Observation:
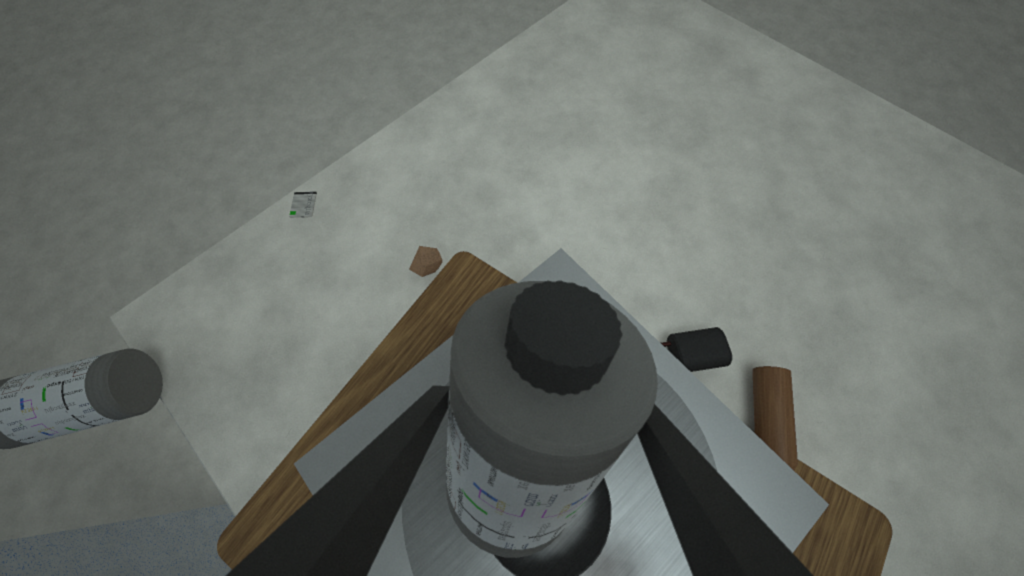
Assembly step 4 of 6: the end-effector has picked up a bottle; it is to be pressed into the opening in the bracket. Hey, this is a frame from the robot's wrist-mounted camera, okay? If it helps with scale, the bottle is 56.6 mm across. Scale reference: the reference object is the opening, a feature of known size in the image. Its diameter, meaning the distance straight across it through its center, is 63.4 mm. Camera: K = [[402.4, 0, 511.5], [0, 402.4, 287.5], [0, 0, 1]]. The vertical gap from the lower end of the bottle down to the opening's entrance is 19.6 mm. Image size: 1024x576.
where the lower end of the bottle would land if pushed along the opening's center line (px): (510, 481)
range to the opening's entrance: 22.0 cm
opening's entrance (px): (545, 505)
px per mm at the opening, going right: 2.1
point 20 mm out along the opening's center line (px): (548, 510)
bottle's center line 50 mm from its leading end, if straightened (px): (508, 493)
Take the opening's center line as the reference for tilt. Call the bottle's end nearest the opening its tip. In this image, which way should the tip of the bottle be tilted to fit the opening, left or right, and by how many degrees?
Right, 8 degrees
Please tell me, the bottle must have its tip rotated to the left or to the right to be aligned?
To the right.
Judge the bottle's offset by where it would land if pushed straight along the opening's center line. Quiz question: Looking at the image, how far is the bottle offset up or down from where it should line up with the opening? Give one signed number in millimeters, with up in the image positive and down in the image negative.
+10.4 mm
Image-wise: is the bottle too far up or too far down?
Too far up
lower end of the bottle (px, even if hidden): (510, 483)
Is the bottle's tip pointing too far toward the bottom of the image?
Yes
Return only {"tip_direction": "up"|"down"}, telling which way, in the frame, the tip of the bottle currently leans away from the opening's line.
{"tip_direction": "down"}
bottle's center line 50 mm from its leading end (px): (527, 432)
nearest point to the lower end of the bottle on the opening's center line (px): (548, 510)
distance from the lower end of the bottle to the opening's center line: 19.4 mm
